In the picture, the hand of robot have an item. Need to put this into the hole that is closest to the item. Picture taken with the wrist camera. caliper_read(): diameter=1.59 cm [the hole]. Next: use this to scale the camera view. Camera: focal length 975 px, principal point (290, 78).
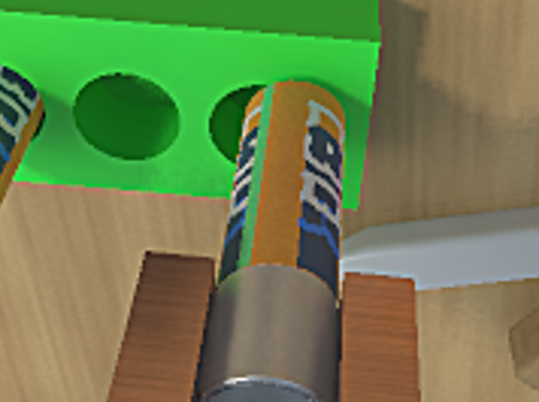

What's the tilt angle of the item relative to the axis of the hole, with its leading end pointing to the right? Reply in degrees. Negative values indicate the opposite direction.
0.4

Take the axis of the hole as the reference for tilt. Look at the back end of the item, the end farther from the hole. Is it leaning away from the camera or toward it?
Away

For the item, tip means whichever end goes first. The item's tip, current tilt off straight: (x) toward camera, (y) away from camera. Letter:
x

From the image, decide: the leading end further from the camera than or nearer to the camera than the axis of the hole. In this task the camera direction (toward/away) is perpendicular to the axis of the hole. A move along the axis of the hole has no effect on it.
nearer

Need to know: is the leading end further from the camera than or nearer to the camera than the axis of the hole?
nearer

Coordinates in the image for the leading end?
(295, 119)

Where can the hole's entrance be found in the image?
(262, 129)

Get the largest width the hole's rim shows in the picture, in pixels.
108 px

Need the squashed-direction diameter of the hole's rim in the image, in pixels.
86 px

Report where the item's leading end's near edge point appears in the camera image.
(300, 79)

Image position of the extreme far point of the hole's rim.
(258, 171)

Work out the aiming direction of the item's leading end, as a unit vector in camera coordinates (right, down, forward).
[0.07, -0.59, 0.81]

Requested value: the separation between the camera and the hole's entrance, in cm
14.3 cm

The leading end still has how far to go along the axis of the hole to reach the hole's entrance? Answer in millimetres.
1.5 mm

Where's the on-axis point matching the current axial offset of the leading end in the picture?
(261, 135)

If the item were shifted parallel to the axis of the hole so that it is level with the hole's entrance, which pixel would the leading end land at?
(295, 113)
